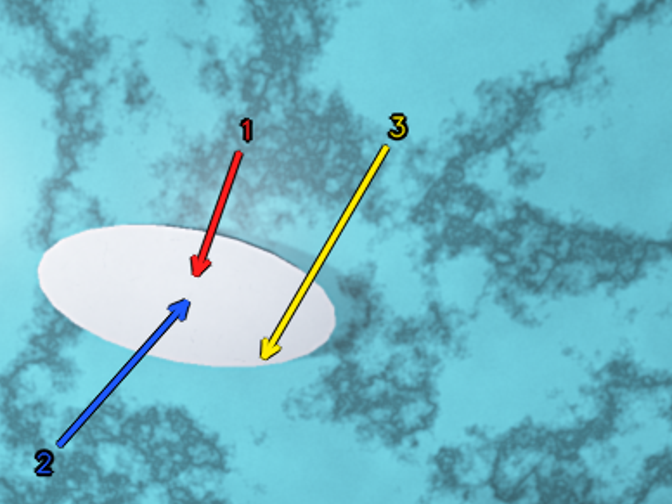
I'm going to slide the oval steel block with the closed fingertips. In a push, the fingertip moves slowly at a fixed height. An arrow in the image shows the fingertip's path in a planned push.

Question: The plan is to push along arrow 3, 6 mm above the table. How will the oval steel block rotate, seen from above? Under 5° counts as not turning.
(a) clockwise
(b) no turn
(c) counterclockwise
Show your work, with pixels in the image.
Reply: The push goes from [385, 147] to [264, 356].
In the image, it goes mostly down.
The center of mass is at [190, 293].
The push's line passes right of the center of mass.
Pushing down, right of the center of mass, turns it clockwise.
Answer: a
